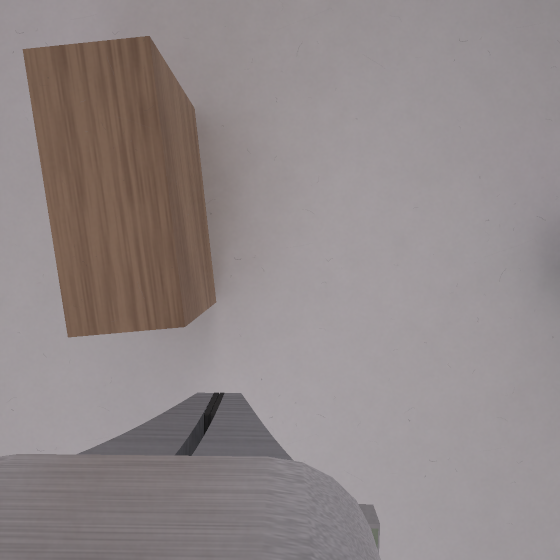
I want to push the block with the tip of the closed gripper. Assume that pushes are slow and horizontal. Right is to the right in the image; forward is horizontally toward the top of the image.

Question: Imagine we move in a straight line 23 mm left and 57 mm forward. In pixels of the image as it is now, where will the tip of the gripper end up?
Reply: (159, 270)

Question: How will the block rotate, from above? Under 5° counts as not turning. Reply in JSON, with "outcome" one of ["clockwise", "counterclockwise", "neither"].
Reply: {"outcome": "neither"}

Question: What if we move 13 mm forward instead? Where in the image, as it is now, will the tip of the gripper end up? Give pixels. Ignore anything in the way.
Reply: (219, 380)
